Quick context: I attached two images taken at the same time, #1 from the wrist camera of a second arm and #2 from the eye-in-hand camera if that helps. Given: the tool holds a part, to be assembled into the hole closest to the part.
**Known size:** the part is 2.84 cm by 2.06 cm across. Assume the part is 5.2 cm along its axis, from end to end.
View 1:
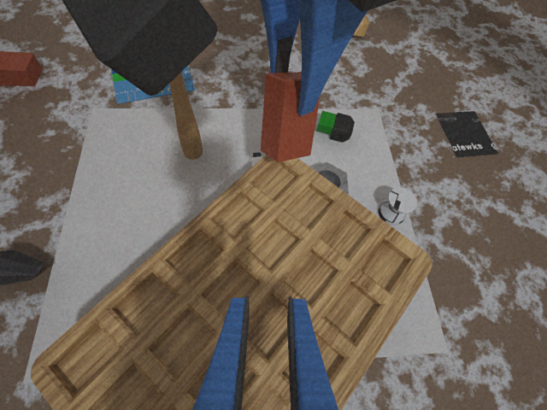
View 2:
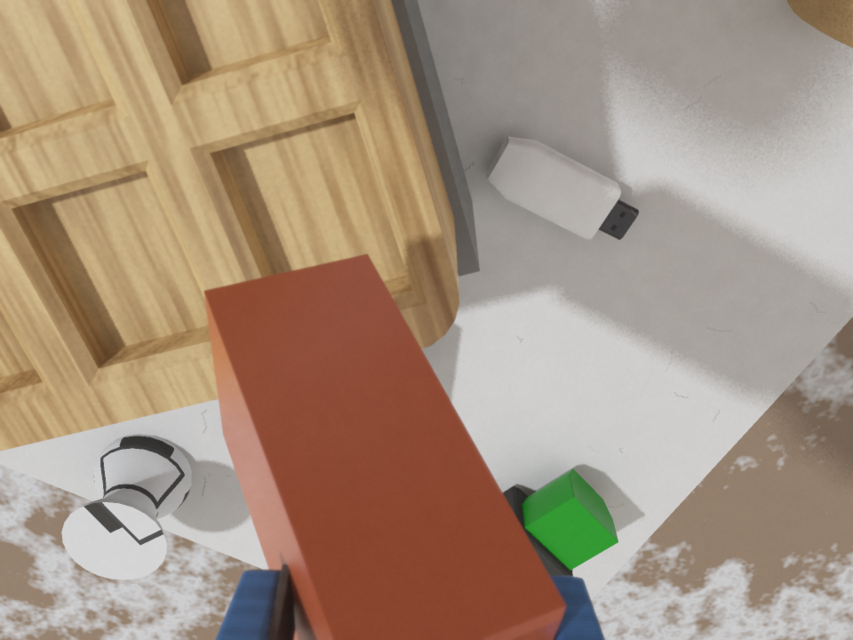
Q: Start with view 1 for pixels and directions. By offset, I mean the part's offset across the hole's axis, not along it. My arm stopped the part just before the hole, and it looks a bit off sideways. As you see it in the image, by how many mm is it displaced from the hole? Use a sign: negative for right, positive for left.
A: -4.4 mm
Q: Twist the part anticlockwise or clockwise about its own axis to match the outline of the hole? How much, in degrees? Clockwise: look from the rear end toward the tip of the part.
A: 17 deg anticlockwise
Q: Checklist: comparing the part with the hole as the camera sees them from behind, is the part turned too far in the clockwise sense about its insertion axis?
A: Yes
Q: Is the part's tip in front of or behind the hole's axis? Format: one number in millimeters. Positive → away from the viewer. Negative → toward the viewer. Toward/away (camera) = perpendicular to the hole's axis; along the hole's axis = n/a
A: 3.2
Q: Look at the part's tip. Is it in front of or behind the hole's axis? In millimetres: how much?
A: 3.2 mm behind
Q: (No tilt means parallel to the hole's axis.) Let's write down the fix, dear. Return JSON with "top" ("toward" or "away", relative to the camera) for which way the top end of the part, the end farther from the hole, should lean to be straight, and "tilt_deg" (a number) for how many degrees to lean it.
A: {"top": "toward", "tilt_deg": 30}
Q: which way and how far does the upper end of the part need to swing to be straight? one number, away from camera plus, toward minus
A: -30°
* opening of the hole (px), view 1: (275,176)
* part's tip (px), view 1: (285,153)
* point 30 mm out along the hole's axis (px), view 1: (279,153)
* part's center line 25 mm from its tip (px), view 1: (289,118)
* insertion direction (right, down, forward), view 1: [-0.07, 0.47, 0.88]
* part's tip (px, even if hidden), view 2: (289,345)
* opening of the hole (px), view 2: (313,229)
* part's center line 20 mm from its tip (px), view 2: (340,462)
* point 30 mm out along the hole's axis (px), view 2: (286,324)
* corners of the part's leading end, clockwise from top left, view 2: (208,289), (359,255), (354,391), (226,426)
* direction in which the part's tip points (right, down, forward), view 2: [-0.40, -0.68, 0.61]
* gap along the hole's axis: 26.3 mm
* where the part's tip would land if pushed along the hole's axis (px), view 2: (312,261)
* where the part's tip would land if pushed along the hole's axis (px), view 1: (281,174)
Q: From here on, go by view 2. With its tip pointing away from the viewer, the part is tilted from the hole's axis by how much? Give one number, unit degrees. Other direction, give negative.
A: -10
